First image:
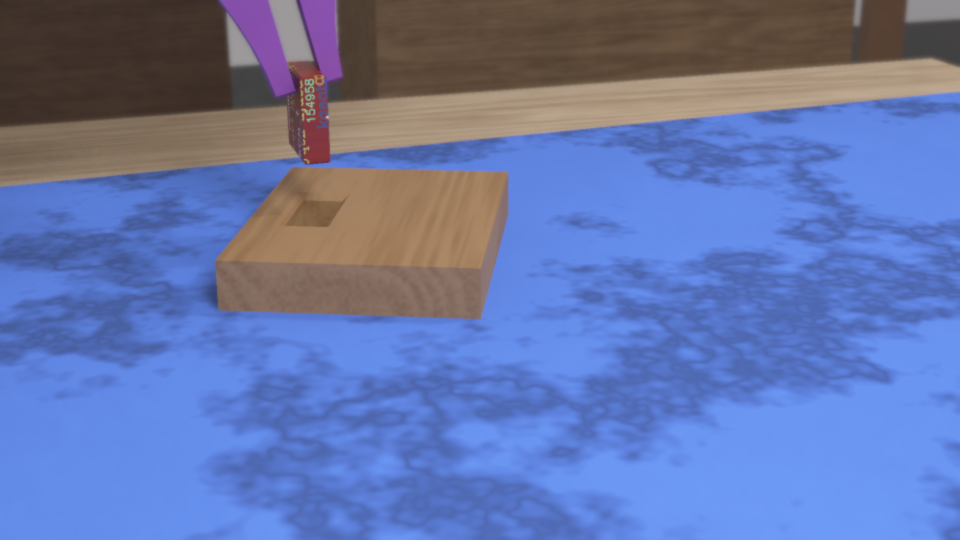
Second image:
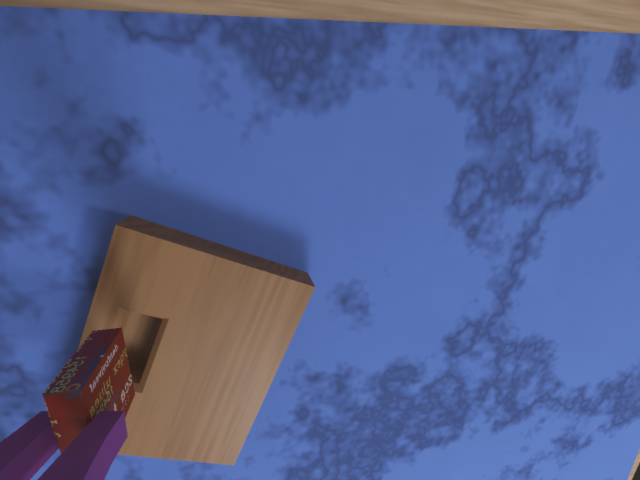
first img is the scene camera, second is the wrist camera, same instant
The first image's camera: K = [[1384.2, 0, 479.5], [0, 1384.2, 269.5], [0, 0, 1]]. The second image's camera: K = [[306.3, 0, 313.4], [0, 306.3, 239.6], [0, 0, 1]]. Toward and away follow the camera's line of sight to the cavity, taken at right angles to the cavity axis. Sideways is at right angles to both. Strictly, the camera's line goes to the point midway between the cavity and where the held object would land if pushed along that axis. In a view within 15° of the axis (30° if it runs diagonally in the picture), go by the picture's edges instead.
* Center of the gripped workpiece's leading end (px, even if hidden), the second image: (115, 362)

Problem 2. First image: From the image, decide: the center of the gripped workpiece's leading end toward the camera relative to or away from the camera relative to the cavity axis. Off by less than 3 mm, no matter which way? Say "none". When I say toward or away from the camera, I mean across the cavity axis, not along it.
Away
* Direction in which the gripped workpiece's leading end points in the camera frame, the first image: [0.01, 0.94, 0.34]

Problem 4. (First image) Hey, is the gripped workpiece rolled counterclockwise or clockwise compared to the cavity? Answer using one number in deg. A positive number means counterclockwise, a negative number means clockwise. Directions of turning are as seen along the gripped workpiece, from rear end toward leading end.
23
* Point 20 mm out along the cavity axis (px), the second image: (108, 396)

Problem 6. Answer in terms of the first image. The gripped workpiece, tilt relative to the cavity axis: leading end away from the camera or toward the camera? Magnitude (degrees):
0 deg
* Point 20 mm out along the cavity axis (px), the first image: (309, 140)
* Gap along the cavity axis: 14 mm
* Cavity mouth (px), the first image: (312, 208)
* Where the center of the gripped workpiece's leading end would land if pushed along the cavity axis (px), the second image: (131, 334)
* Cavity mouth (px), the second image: (131, 352)
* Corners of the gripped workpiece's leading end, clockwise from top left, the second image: (95, 331), (120, 328), (133, 391), (110, 395)
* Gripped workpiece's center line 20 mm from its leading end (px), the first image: (305, 85)
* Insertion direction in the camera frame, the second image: [-0.22, -0.30, 0.93]
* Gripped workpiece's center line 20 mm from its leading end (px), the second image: (83, 418)
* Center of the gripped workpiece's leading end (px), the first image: (309, 153)
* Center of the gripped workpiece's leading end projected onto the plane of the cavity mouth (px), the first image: (311, 201)
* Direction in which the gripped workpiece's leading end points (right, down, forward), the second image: [-0.22, -0.29, 0.93]

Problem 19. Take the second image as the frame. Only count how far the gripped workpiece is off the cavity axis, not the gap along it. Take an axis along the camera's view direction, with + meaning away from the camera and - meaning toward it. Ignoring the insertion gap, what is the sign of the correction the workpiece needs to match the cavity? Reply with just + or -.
+

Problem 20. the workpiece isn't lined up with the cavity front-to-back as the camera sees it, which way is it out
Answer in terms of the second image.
forward, toward the camera
